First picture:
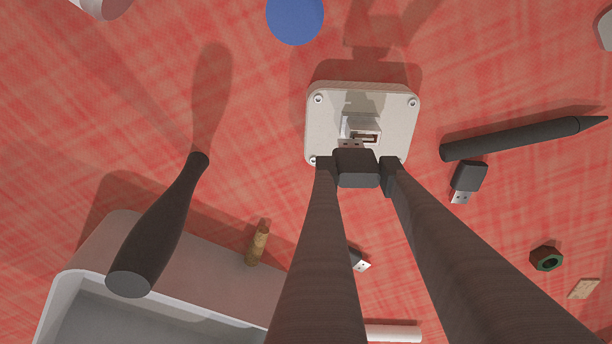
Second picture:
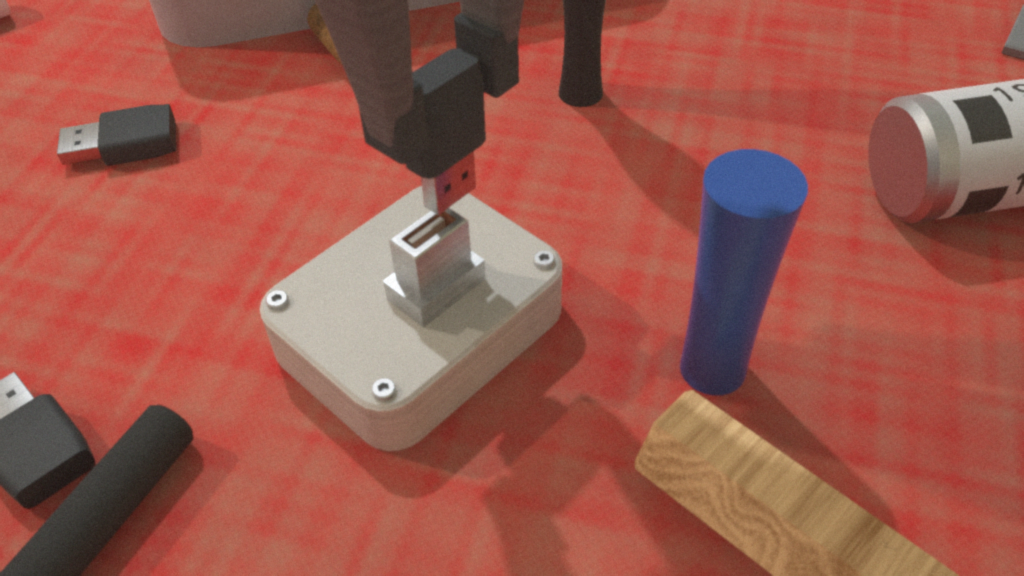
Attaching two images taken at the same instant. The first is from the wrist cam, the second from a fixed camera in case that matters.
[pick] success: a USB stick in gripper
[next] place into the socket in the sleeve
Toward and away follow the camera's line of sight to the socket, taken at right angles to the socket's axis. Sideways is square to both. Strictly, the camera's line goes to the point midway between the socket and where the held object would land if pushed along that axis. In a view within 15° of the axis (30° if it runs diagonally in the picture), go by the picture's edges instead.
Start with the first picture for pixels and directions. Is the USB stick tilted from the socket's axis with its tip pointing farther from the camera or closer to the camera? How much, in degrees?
Closer, 0.2 deg
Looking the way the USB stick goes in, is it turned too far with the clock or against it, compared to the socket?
Against it
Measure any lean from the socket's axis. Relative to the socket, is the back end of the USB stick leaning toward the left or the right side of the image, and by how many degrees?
Toward the left side, 2.0 degrees
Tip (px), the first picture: (349,142)
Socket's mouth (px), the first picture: (364,138)
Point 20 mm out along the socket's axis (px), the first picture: (374,158)
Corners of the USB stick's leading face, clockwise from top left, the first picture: (337,138), (362,138), (360,147), (336,146)
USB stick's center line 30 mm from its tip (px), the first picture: (358,177)
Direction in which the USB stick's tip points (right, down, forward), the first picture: [0.00, -0.54, 0.84]
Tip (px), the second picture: (450,197)
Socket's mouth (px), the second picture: (428,229)
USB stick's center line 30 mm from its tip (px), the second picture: (440,80)
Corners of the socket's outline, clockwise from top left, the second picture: (400,239), (441,209), (457,219), (415,250)
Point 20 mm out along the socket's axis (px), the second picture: (419,157)
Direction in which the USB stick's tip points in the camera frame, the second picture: [0.02, 0.69, 0.72]
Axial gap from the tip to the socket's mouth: 3 mm
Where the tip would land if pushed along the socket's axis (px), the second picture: (451,206)
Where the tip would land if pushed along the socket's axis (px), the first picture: (348,140)
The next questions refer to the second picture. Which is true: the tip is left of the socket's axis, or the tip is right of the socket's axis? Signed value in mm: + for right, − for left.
5
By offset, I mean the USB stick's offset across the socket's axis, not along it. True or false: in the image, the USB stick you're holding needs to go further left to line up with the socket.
True
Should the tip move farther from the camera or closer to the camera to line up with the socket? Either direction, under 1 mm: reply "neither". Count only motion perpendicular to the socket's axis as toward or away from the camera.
Closer
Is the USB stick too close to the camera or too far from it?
Too far
